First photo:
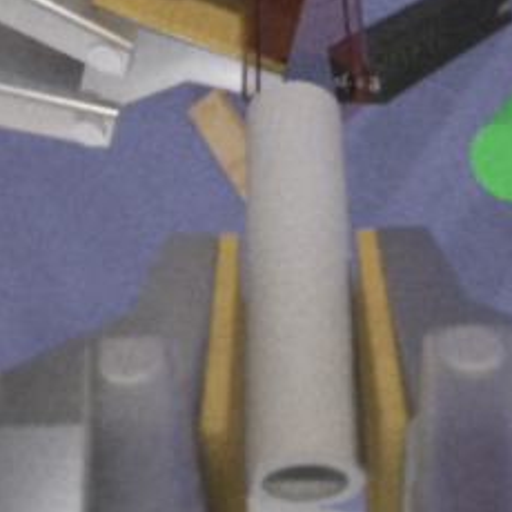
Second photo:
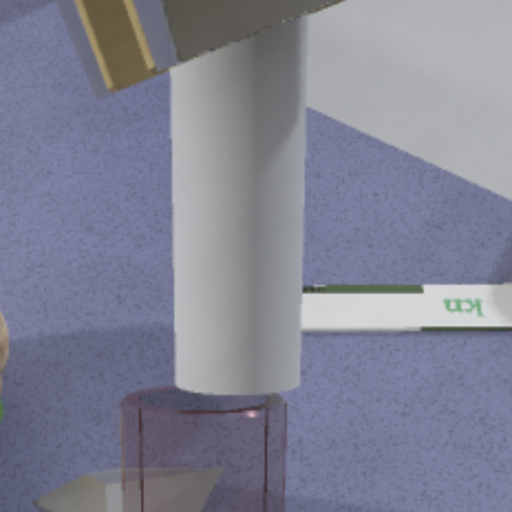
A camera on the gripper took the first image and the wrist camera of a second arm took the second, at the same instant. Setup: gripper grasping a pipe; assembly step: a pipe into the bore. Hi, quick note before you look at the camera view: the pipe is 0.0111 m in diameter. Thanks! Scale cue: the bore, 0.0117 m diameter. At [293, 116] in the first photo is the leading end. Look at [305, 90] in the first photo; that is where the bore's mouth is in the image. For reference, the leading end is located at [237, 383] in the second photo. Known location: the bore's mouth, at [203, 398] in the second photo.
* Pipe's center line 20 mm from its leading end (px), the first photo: [297, 251]
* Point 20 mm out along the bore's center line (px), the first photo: [313, 225]
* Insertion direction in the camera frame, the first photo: [-0.04, -0.77, 0.64]
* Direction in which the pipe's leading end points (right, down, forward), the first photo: [-0.04, -0.76, 0.65]
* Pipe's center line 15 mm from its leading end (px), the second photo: [238, 207]
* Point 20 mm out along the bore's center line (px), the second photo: [203, 163]
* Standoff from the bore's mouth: 1.4 mm
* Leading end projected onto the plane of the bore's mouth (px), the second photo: [237, 399]
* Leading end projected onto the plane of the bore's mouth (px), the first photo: [293, 107]
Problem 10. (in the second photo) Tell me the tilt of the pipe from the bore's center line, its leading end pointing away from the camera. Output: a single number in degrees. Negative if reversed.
1
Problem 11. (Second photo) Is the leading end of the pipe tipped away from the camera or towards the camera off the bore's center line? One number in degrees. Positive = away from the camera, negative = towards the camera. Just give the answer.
1
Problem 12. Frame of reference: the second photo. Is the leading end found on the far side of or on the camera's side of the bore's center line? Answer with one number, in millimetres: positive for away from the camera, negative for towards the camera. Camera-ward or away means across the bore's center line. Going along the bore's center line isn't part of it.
-0.6
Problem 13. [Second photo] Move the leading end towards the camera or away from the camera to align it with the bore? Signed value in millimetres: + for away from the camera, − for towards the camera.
0.6
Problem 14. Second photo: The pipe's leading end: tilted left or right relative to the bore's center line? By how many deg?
0 deg
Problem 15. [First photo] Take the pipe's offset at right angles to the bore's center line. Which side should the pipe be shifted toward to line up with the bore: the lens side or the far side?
the lens side
